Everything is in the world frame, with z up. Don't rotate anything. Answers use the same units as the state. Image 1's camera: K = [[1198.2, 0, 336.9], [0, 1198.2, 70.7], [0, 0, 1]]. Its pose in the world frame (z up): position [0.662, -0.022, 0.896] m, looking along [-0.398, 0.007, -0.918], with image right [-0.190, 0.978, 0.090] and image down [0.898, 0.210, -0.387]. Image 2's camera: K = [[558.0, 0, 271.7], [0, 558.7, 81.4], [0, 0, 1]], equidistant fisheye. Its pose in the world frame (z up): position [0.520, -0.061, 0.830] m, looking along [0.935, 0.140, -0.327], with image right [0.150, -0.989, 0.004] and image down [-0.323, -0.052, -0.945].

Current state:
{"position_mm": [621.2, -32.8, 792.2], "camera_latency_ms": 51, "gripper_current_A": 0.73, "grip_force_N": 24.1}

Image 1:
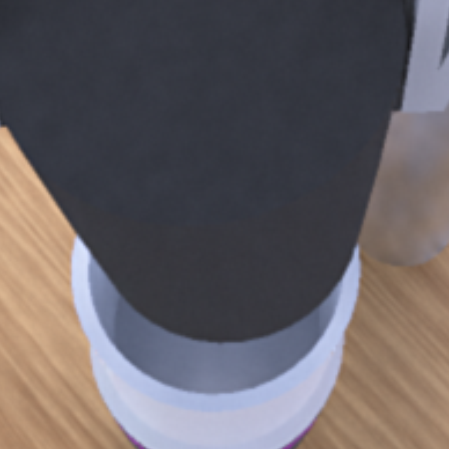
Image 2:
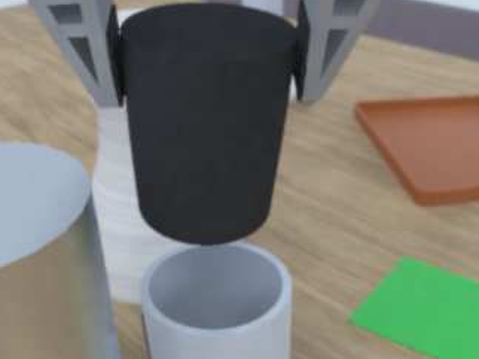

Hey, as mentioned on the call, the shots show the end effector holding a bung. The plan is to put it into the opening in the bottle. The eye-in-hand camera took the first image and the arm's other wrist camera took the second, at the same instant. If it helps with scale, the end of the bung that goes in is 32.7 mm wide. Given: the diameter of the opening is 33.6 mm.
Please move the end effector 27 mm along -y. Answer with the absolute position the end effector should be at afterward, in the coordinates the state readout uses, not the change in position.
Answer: [621.2, -59.8, 792.2]

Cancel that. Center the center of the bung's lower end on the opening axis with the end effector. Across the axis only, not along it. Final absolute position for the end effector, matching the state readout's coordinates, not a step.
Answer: [621.6, -34.1, 792.2]
